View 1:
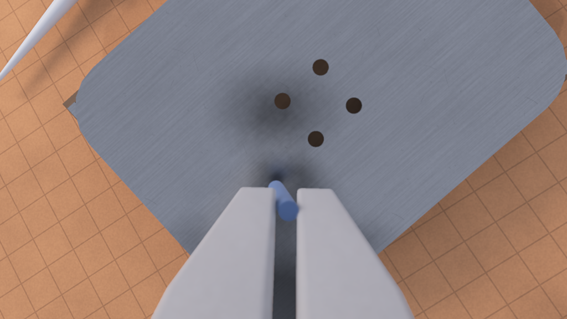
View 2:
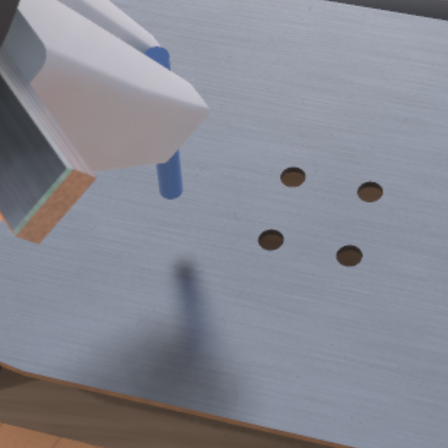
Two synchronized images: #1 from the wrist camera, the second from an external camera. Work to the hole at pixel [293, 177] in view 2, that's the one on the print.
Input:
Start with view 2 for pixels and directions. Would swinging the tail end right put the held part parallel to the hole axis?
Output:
no

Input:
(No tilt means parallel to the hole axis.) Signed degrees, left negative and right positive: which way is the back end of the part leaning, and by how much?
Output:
+2°

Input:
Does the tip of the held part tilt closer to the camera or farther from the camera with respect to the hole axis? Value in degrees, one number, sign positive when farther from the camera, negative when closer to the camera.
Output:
4

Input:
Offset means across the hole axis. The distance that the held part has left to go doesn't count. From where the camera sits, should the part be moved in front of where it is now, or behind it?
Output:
behind

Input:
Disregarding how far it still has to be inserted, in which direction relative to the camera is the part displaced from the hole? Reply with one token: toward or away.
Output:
toward

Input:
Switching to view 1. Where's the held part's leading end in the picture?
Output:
(276, 188)

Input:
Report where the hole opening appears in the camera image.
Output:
(282, 101)

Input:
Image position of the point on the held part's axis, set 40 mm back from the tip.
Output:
(288, 210)

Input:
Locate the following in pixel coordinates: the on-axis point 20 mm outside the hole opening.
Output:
(283, 99)

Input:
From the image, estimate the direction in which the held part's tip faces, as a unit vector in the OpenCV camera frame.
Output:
[-0.08, -0.08, 0.99]

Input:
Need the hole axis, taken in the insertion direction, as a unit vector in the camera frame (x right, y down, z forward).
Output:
[-0.01, -0.08, 1.00]

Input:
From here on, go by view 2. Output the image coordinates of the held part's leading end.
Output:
(171, 189)

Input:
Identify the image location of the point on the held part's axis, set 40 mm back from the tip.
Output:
(156, 58)

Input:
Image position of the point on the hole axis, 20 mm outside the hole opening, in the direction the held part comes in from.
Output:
(287, 111)

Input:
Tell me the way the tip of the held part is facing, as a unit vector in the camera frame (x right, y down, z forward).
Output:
[0.09, 0.50, 0.86]

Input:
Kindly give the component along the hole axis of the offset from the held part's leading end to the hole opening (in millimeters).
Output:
13 mm

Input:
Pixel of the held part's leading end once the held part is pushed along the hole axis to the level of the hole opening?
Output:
(177, 230)

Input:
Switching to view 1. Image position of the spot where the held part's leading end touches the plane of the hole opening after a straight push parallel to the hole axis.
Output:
(276, 183)

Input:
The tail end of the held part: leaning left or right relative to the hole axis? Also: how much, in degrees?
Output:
right, 4°

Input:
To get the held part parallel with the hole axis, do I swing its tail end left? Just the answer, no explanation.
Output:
yes
